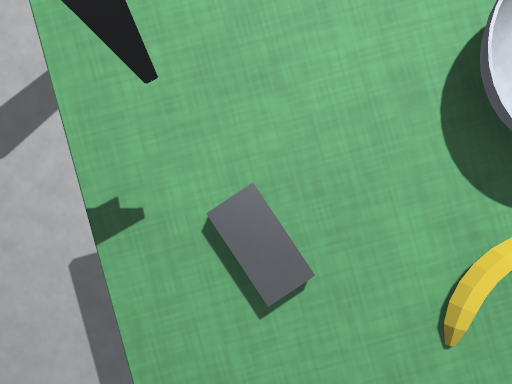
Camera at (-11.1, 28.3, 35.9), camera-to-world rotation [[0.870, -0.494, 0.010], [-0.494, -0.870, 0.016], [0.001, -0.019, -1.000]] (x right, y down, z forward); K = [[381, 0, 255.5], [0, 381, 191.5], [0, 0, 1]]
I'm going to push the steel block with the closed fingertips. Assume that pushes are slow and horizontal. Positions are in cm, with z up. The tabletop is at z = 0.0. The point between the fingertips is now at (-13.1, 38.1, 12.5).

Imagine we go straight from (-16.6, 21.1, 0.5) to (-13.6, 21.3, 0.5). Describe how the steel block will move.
It slides, and turns counterclockwise by about 20° (seen from above).
